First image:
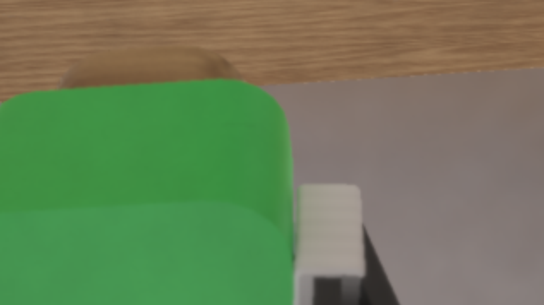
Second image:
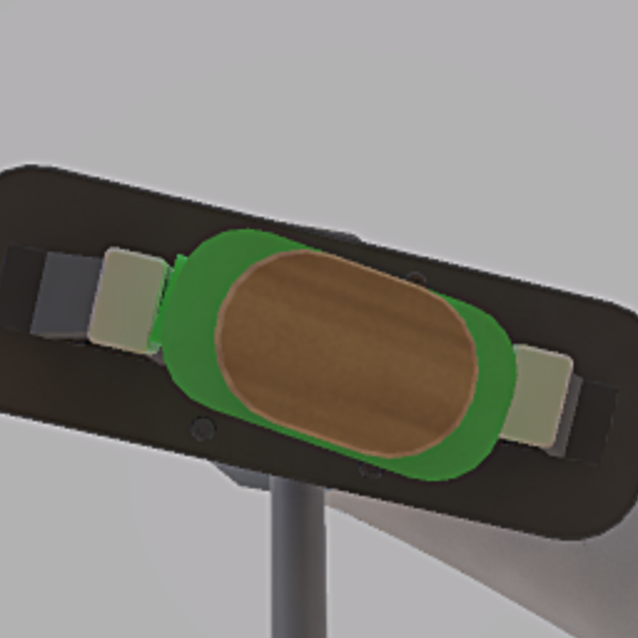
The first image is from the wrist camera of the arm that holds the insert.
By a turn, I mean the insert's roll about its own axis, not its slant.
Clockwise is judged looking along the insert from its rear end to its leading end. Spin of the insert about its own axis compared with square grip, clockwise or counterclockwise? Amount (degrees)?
counterclockwise, 6 degrees
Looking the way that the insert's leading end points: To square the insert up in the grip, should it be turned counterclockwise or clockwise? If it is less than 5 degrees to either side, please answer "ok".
clockwise
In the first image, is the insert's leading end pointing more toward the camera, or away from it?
away
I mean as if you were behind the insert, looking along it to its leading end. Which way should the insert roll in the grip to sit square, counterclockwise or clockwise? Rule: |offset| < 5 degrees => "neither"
clockwise
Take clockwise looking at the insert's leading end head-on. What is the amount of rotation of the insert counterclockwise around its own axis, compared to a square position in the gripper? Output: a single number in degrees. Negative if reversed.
-6
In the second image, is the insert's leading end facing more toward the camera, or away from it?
toward
